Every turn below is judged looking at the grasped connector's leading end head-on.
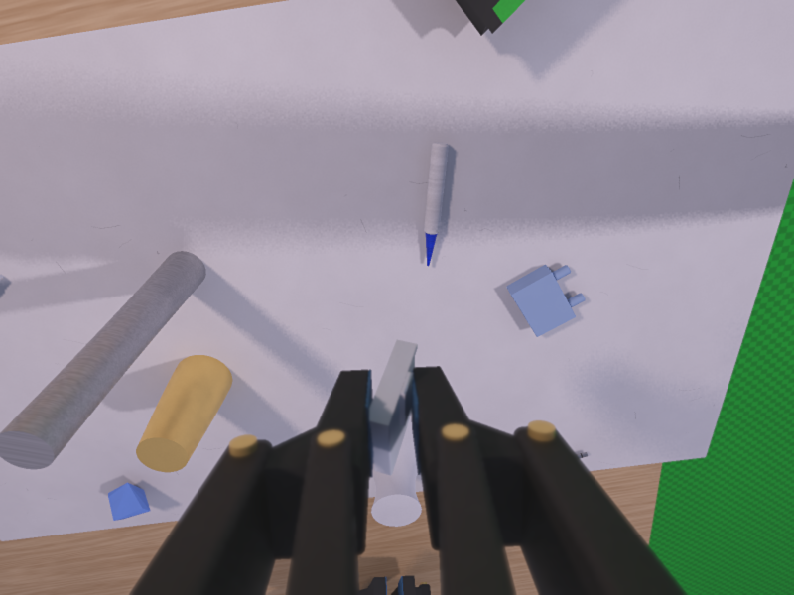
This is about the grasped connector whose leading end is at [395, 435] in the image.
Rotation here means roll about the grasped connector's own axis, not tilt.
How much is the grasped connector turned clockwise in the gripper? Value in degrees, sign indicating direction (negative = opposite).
-19
